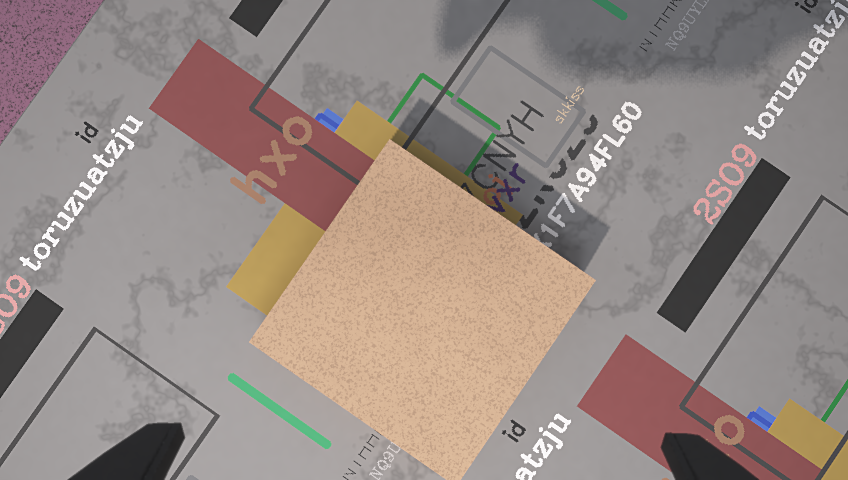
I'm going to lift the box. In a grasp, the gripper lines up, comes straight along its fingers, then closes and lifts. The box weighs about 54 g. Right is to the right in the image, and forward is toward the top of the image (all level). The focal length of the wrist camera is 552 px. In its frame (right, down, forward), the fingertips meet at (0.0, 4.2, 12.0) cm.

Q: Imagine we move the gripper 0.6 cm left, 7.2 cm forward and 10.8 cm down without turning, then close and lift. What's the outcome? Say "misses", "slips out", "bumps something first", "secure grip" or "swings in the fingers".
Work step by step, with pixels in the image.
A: Open fingertips: (284, 173) and (534, 178)
Their height above the table: 1.4 cm
Way in: clear.
The fingers overlap it by 1.1 cm from their tips.
They meet a corner or a slope.
That's too steep for friction to hold.
Answer: slips out

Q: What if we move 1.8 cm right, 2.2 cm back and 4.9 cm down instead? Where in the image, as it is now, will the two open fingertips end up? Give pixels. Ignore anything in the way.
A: (313, 453) and (654, 460)

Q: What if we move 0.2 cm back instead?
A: (184, 437) and (662, 447)

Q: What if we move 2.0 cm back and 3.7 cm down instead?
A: (240, 458) and (606, 465)

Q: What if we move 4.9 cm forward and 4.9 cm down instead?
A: (255, 219) and (592, 225)

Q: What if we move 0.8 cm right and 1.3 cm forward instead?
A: (219, 368) and (695, 378)

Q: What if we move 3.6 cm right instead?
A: (350, 429) and (829, 439)

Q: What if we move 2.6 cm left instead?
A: (65, 429) and (542, 438)
